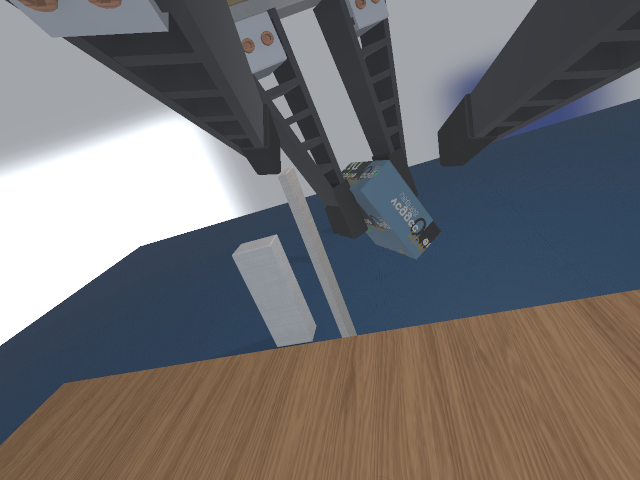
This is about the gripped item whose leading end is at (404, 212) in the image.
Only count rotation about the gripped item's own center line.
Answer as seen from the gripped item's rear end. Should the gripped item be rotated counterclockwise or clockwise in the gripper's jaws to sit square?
Counterclockwise
